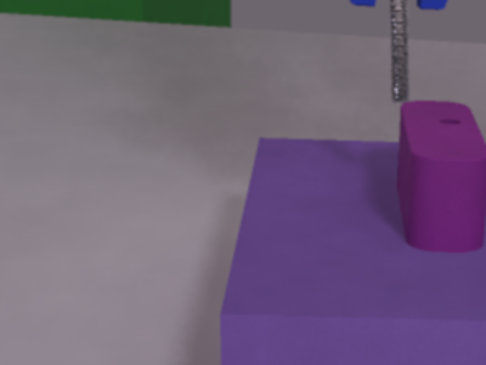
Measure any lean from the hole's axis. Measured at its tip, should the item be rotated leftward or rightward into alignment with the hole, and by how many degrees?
Leftward, 3°
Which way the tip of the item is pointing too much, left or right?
It points too much to the right.
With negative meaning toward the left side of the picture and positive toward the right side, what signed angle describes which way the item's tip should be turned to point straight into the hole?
-3°
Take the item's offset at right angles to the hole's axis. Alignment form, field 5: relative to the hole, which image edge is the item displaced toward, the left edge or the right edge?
Left edge
